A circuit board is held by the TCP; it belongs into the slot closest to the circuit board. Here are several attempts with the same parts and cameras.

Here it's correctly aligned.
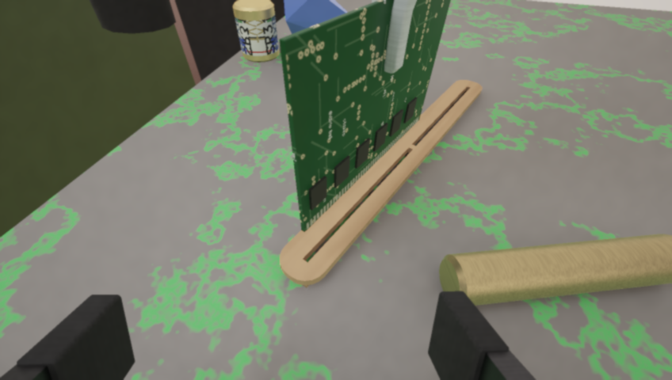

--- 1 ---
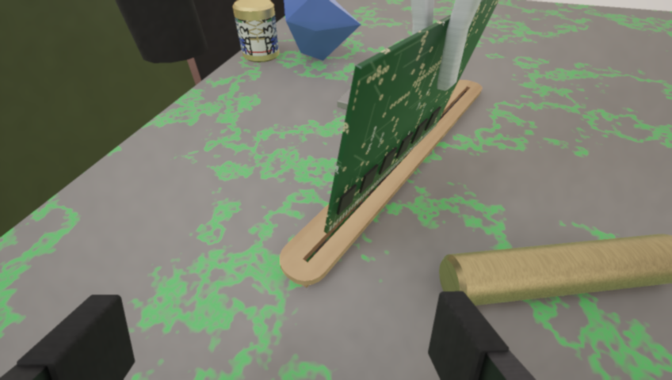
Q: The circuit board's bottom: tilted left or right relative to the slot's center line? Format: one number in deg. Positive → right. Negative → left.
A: -7
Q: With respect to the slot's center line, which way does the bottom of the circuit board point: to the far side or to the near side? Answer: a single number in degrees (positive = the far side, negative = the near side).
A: 3
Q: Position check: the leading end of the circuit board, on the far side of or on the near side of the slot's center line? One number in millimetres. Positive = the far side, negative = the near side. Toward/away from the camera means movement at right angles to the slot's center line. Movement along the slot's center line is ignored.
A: 3
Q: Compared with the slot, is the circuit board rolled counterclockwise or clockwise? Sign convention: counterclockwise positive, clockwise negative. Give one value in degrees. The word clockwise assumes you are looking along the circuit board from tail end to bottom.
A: -2
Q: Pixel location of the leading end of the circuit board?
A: (390, 169)
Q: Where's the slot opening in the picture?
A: (367, 194)
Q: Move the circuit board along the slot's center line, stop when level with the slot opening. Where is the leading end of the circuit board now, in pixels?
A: (385, 193)
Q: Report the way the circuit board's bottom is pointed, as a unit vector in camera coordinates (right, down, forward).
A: [-0.12, 0.62, 0.78]

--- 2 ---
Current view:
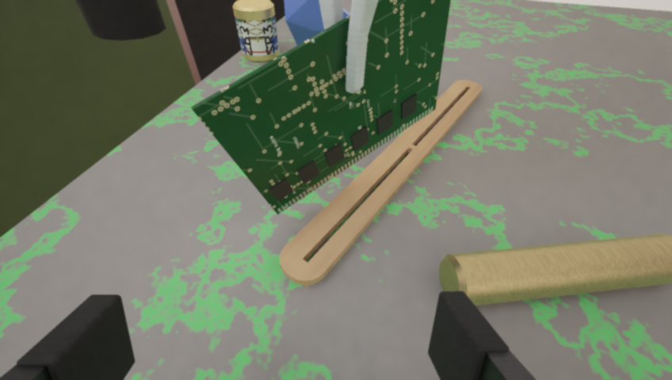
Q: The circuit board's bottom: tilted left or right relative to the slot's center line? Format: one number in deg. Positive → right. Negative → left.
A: 10
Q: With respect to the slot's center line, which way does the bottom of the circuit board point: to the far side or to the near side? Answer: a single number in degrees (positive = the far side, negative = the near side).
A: 14
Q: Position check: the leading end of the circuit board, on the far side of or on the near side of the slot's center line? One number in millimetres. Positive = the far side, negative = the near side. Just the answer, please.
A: 8
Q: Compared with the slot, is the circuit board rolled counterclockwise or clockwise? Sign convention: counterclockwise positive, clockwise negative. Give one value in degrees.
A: -21
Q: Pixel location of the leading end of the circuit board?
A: (359, 158)
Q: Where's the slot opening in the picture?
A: (367, 194)
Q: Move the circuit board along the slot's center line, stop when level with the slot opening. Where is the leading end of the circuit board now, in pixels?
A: (357, 181)
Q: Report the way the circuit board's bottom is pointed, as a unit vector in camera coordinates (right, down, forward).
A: [0.19, 0.50, 0.85]

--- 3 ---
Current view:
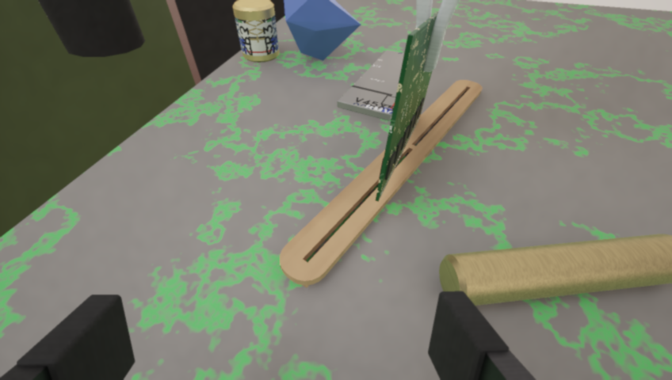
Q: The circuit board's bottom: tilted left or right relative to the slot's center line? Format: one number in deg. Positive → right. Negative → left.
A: -1
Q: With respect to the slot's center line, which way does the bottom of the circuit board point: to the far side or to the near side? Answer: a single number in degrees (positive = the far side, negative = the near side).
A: -7
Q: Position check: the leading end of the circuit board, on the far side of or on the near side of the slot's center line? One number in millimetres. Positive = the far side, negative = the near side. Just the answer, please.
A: 32
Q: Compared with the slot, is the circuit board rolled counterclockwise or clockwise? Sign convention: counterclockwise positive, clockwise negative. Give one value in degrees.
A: 13
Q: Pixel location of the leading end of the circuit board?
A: (401, 151)
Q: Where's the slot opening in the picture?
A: (367, 194)
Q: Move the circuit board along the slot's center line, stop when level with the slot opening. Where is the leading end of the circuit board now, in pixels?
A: (399, 160)
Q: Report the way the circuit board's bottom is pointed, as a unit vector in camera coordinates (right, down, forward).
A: [-0.06, 0.76, 0.64]

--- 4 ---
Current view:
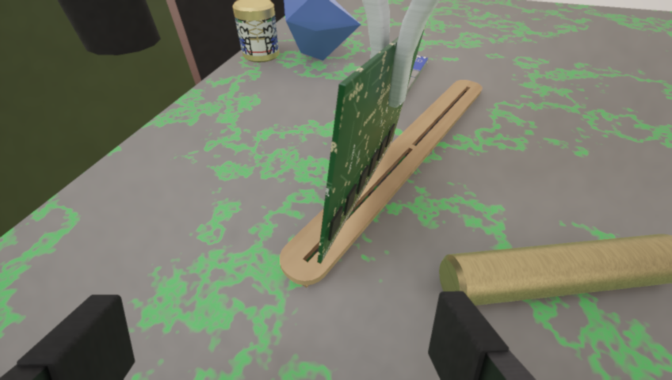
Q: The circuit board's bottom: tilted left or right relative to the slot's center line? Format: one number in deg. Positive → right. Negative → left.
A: -5
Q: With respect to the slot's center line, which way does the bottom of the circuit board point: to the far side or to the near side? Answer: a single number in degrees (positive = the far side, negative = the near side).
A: -5
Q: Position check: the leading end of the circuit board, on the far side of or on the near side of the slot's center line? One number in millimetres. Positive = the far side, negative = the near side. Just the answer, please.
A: -5
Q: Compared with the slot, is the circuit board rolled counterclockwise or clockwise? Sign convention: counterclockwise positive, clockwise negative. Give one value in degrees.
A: 13
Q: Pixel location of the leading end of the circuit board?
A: (363, 188)
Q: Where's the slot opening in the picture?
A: (367, 194)
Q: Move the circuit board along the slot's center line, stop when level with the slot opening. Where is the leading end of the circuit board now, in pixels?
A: (361, 200)
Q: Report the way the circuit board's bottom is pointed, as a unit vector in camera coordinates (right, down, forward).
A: [-0.11, 0.73, 0.68]

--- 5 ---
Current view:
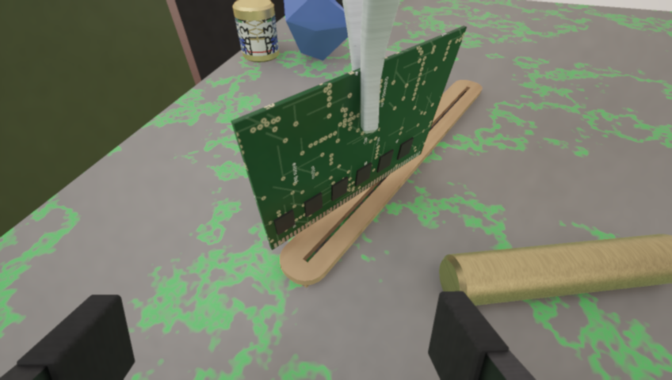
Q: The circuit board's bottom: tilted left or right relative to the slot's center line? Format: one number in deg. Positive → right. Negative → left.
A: -2
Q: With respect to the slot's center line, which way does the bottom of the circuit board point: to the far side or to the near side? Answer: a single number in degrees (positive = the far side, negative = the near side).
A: 5
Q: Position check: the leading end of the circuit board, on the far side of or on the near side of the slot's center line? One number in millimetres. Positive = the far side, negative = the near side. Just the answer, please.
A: -5
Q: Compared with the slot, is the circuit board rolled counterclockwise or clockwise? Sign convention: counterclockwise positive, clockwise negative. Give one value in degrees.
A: -14
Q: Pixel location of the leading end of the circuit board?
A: (355, 194)
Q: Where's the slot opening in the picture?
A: (367, 194)
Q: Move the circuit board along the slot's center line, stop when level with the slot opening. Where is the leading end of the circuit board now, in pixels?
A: (355, 200)
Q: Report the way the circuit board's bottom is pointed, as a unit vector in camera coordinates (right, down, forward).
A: [-0.03, 0.62, 0.79]

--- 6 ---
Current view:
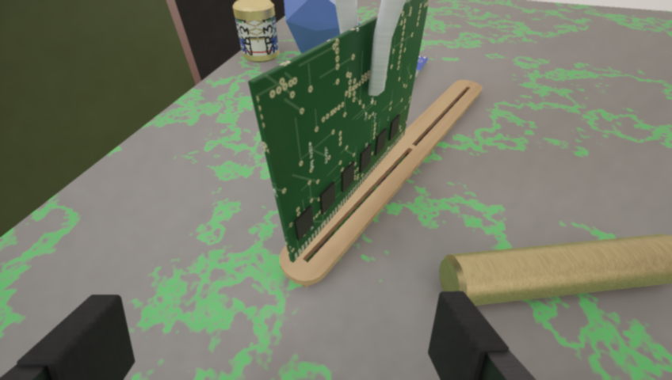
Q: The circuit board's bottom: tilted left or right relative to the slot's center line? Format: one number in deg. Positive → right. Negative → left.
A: 2
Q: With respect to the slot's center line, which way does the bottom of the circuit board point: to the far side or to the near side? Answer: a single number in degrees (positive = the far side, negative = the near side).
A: -1
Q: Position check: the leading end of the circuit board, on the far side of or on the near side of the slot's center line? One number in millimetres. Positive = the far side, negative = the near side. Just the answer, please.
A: -9
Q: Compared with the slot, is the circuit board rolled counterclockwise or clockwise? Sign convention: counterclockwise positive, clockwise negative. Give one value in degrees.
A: 3
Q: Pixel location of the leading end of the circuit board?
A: (359, 185)
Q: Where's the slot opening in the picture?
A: (367, 194)
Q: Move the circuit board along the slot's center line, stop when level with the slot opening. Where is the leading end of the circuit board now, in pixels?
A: (356, 206)
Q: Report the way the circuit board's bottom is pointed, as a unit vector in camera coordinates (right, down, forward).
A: [0.02, 0.70, 0.71]

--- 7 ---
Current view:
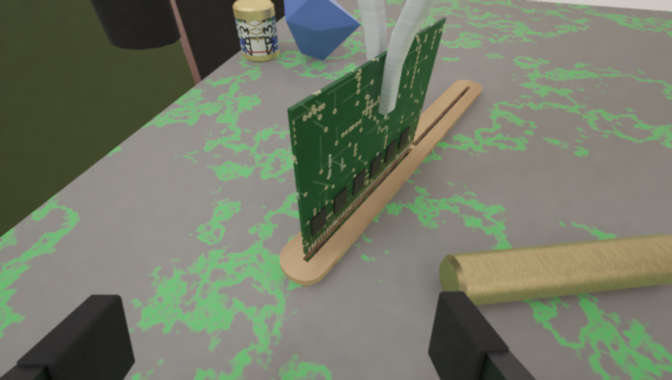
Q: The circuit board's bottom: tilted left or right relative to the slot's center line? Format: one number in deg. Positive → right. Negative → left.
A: 0
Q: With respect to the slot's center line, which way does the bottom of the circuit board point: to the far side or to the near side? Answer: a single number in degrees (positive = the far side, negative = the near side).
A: 0
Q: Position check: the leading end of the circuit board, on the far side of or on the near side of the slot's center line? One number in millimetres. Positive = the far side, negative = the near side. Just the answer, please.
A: 0
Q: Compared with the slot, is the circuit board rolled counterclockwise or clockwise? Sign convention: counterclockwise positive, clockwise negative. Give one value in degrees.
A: 0
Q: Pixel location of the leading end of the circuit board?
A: (368, 188)
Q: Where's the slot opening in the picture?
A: (367, 194)
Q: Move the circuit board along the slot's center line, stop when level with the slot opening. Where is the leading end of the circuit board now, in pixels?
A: (367, 194)
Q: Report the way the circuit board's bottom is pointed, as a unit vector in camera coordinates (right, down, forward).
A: [-0.02, 0.68, 0.73]
